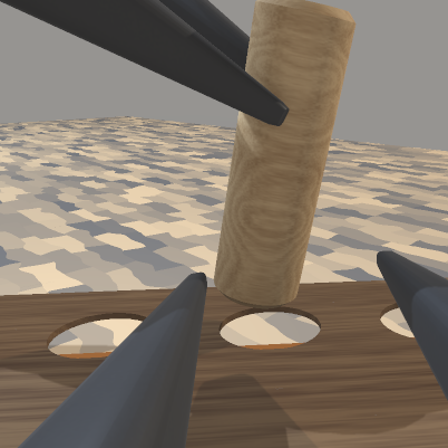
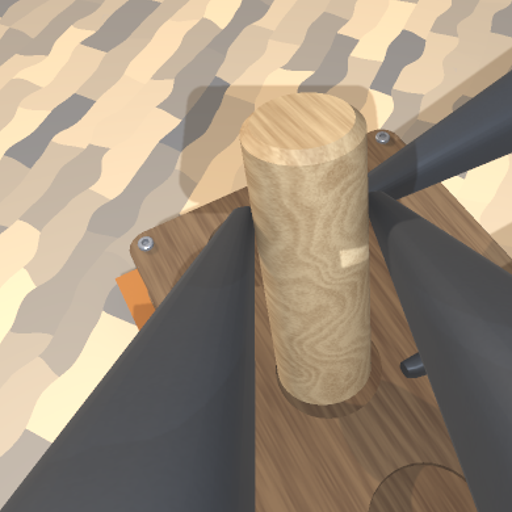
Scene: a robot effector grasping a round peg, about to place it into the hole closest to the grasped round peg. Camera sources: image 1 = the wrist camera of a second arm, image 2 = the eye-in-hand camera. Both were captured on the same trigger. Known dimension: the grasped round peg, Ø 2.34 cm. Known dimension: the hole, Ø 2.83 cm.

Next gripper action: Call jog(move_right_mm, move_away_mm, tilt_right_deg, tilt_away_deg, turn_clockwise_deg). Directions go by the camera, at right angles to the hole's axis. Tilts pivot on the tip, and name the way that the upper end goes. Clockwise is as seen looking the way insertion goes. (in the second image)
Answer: jog(1.0, 5.0, 1, -12, 0)
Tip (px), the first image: (254, 291)
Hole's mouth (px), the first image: (270, 326)
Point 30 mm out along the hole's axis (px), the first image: (267, 221)
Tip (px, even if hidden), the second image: (324, 369)
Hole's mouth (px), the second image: (328, 367)
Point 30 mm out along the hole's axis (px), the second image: (326, 310)
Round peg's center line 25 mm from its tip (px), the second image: (318, 301)
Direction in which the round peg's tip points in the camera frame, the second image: [0.06, 0.76, 0.64]
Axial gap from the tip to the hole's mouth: 0.91 cm
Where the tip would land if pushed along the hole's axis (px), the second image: (325, 384)
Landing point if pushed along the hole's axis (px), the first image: (255, 321)
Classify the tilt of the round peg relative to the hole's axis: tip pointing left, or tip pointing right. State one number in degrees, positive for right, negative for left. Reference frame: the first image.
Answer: -11
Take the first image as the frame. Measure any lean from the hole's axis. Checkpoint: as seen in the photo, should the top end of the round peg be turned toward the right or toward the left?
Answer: left
